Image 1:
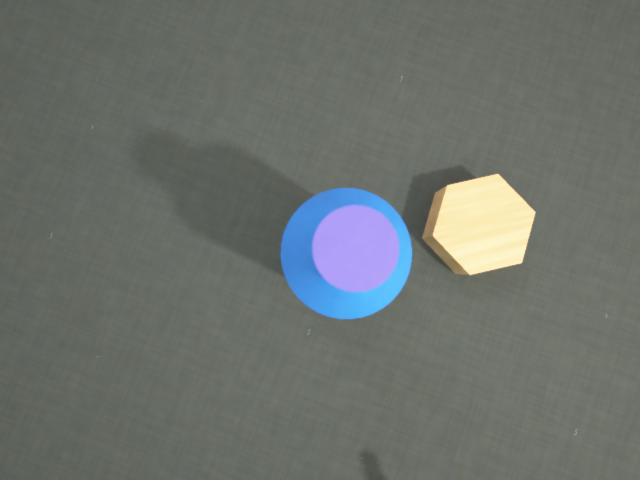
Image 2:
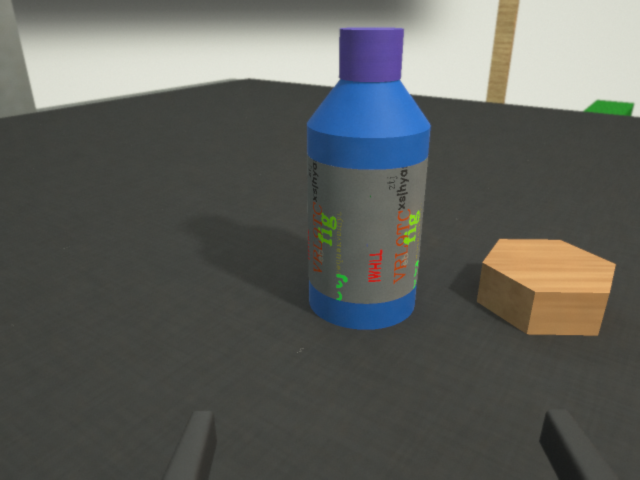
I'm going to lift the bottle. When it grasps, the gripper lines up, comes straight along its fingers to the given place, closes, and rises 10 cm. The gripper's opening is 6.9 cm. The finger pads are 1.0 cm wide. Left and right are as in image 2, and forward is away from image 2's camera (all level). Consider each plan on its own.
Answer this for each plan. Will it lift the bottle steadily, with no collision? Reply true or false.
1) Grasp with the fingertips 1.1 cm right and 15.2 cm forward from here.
true
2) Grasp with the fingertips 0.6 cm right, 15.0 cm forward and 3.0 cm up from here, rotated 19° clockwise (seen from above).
true
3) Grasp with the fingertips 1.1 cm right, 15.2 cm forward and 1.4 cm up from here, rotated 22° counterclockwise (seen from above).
true
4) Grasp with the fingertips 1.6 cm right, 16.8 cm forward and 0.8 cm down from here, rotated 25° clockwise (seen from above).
true
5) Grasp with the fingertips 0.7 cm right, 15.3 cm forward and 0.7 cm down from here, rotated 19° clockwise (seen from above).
true
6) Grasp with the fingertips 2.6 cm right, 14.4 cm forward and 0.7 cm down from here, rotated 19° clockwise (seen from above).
false
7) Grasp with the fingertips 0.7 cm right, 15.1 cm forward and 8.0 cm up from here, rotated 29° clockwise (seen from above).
false
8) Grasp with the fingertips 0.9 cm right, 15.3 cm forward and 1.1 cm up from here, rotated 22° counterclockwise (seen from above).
true
